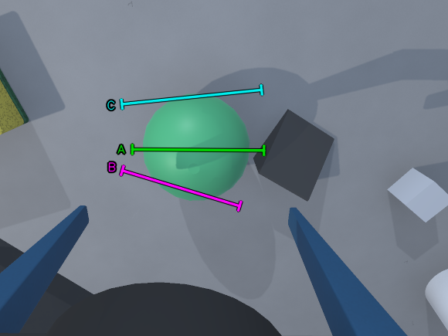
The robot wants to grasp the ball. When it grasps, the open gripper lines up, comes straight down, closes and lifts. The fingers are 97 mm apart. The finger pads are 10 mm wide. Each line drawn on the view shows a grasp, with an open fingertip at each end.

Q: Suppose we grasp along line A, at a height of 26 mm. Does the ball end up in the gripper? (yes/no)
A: yes
